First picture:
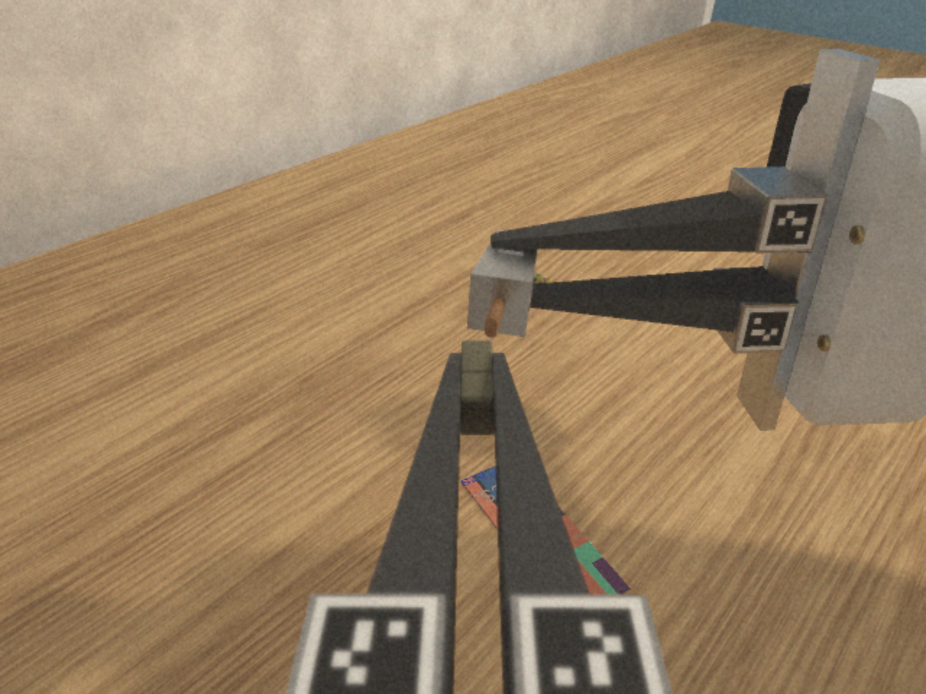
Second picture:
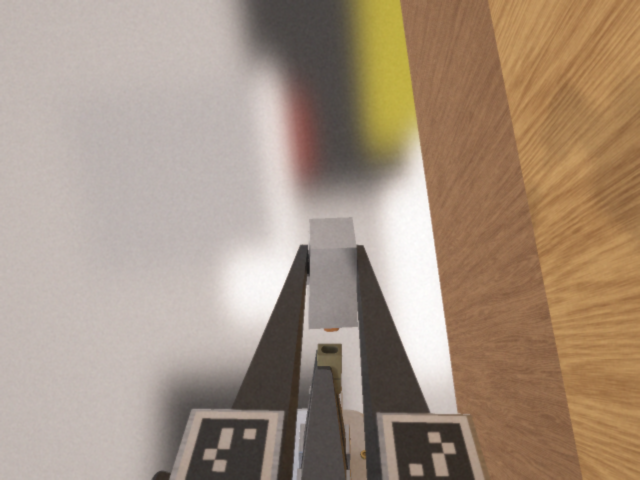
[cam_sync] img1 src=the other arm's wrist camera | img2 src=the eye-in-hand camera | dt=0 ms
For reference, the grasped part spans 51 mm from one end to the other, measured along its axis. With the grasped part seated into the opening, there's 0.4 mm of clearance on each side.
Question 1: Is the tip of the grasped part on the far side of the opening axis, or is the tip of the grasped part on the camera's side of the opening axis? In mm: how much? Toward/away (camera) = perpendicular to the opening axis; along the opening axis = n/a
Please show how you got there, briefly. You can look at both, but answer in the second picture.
The second picture: tip at [331, 328], opening at [329, 349]
The first picture: tip at [490, 327], opening at [476, 357]
Let g be the gap along the axis, d the offset away from the second picture's camera, and s the offset to the right in the second picture
s ≈ 0.6 mm
In the second picture it looks 7.8 mm out along the axis: 0.68 g + 0.74 d = 7.8
In the first picture it looks 3.7 mm across the axis (right is positive): -1.0 d = 3.7
Solving: g = 15.5 mm, d = -3.7 mm
Final answer: camera's side, 3.7 mm

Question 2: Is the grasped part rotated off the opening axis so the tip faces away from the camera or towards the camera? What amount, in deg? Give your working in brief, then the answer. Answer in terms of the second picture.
If it were straight, the grasped part would be seen about 45° from end-on
It's seen about 34° from end-on
Its back end leans 45 - 34 = 11° towards the camera, so its tip points away from the camera
Final answer: away, 11 degrees

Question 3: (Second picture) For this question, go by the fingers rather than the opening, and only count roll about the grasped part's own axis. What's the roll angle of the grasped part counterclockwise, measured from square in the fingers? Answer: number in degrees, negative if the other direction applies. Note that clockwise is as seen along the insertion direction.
4
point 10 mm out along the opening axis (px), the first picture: [476, 336]
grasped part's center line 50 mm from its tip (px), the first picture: [516, 252]
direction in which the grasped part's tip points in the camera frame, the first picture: [-0.20, 0.51, -0.84]
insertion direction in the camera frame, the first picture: [-0.02, 0.52, -0.86]
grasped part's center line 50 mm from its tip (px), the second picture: [332, 234]
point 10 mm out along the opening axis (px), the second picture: [329, 331]
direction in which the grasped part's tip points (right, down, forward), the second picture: [0.01, 0.71, 0.71]
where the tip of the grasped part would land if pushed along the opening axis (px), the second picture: [331, 356]
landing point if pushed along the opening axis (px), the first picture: [492, 359]

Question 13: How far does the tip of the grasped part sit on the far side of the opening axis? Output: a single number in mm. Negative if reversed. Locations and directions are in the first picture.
0.7

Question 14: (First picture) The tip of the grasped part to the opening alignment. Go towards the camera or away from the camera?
towards

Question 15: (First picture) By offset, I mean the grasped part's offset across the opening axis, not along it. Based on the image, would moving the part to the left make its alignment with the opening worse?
No

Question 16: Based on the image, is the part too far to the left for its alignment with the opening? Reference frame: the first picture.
No
